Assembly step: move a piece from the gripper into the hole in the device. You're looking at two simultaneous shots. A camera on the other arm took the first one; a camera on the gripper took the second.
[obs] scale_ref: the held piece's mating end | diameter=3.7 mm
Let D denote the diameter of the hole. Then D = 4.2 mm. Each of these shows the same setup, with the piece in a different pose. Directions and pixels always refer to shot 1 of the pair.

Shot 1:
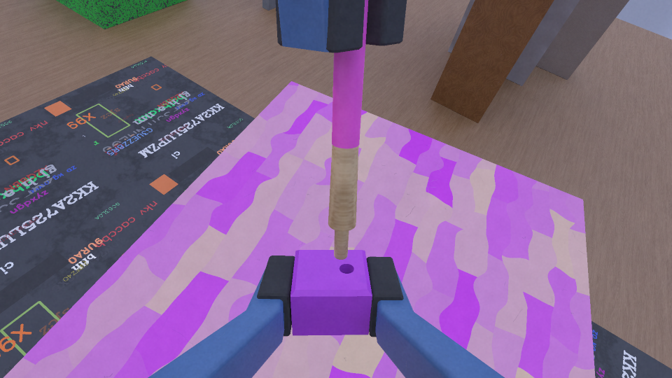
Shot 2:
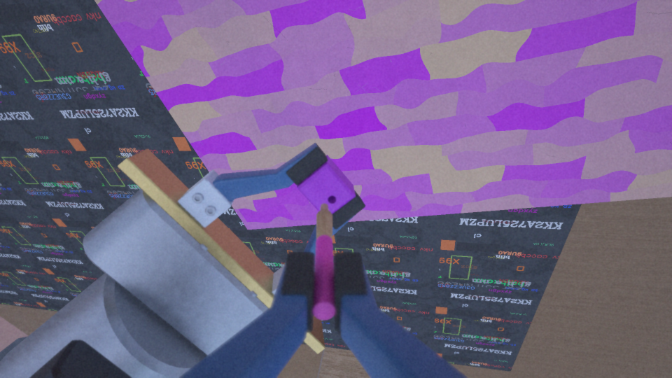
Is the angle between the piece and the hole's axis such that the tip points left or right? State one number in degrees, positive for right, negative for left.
-0.4
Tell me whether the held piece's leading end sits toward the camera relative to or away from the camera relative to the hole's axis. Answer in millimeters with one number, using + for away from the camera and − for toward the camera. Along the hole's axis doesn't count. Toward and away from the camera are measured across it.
-3
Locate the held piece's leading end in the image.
[340, 255]

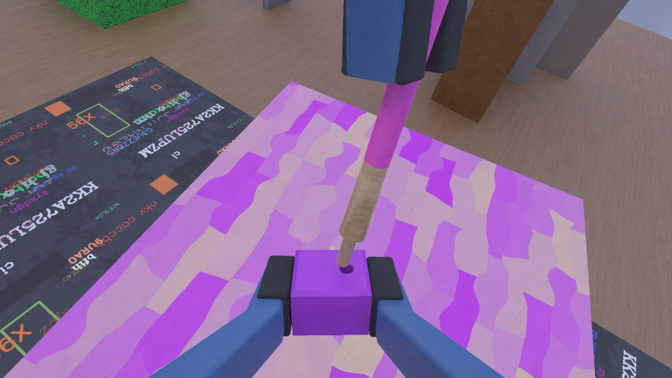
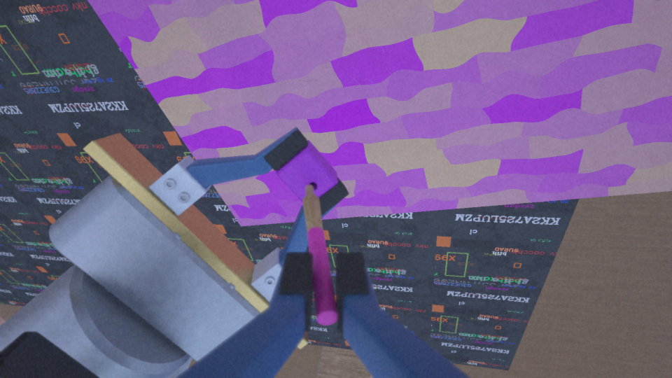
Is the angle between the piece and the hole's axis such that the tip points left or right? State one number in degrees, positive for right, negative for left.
-12.8
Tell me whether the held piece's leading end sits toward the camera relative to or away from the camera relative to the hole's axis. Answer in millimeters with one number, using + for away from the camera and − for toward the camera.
-1
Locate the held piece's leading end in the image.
[342, 262]

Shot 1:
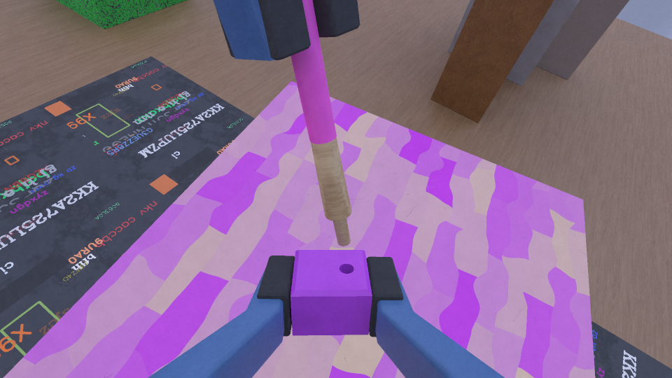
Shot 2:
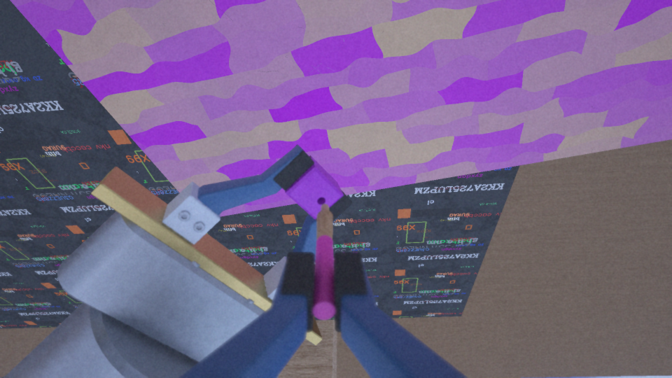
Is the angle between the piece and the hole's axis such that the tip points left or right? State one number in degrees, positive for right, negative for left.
10.3
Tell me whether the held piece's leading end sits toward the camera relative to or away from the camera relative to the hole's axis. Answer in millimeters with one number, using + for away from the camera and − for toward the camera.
1
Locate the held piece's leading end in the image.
[344, 241]
